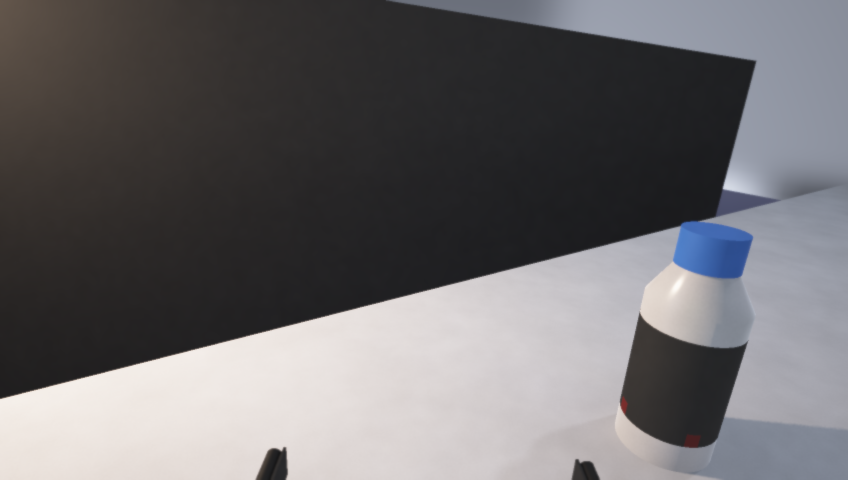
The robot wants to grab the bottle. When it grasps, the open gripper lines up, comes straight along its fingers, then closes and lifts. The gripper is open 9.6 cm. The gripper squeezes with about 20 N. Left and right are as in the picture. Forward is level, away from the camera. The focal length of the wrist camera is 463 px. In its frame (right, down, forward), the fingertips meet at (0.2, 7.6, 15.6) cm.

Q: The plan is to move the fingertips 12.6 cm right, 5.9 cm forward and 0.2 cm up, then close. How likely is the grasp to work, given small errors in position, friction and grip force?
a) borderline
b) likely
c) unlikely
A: c

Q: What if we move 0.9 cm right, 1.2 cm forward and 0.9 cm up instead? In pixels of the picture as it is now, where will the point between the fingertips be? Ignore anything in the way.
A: (456, 419)

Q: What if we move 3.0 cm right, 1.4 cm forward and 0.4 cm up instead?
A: (513, 430)

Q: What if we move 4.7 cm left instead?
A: (288, 461)

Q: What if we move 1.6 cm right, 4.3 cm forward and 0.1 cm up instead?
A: (467, 385)

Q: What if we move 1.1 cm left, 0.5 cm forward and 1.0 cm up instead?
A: (398, 429)

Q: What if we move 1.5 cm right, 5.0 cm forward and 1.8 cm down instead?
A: (459, 412)

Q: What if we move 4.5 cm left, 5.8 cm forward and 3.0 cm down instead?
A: (331, 415)
